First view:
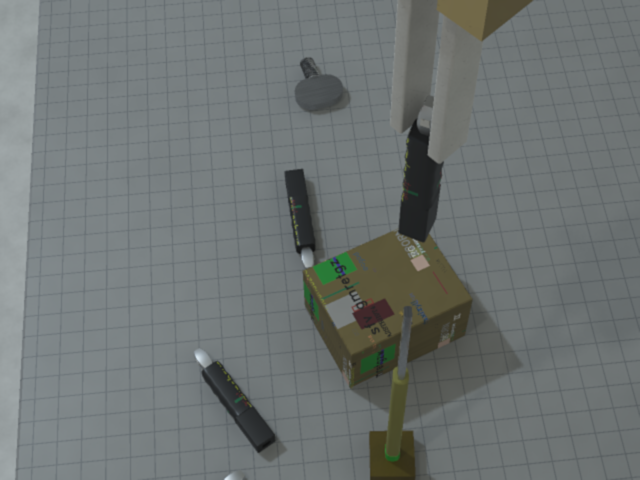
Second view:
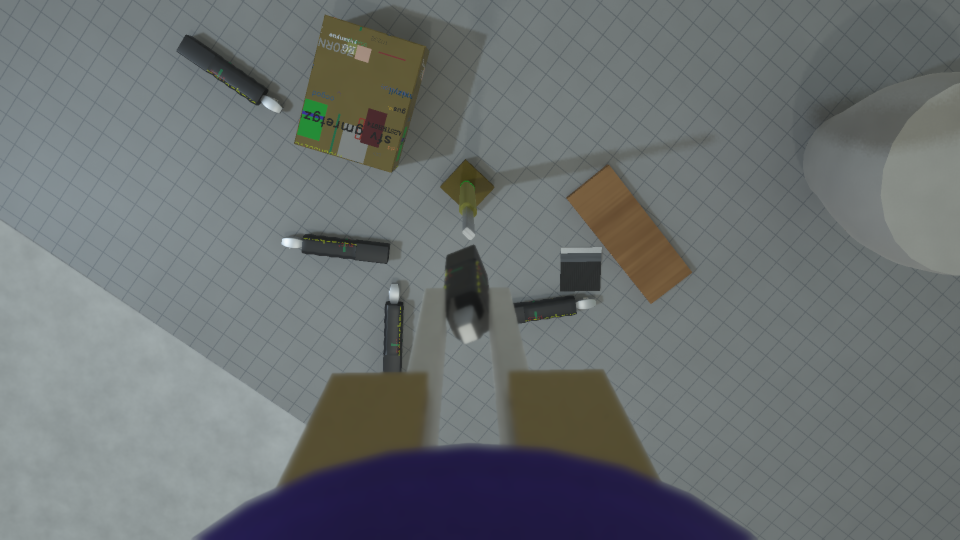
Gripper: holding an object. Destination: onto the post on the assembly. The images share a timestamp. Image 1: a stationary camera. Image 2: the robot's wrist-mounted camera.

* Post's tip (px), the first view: [408, 311]
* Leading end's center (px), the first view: [417, 225]
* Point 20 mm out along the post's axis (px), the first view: [410, 288]
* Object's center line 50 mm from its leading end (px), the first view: [426, 141]
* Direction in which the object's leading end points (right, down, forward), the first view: [0.02, 0.53, 0.85]
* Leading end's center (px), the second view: [466, 266]
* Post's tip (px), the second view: [468, 233]
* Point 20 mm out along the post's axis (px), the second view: [468, 243]
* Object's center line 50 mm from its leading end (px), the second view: [467, 309]
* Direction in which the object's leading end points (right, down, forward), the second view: [-0.02, -0.23, 0.97]
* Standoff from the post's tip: 64 mm
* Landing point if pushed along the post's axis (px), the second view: [466, 231]
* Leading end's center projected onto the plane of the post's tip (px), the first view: [408, 308]

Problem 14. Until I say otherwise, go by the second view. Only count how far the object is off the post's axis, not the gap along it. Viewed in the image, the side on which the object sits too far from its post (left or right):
Left

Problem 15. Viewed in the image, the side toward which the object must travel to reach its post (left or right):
Right

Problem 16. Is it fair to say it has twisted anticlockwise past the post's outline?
No

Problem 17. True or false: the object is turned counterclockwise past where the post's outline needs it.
False

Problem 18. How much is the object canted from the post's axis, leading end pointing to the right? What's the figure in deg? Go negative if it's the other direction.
0.0

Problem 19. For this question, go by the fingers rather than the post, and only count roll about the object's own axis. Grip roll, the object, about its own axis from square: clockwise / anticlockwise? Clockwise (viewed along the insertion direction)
Anticlockwise
